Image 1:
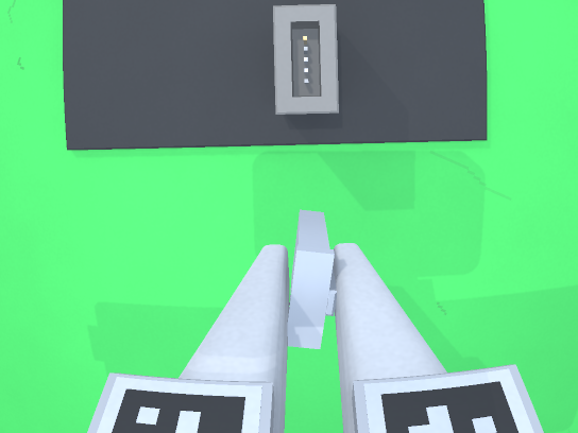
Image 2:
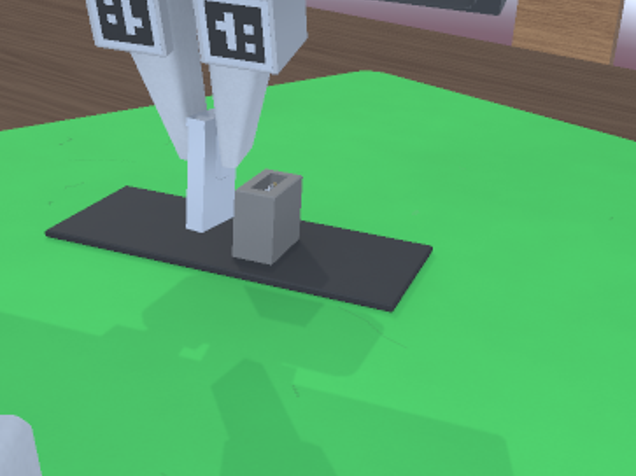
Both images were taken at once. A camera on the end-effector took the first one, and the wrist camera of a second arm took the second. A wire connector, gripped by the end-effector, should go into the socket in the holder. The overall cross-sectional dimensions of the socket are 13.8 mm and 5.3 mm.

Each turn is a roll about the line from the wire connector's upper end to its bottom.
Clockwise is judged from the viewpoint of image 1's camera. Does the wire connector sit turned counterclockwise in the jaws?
no
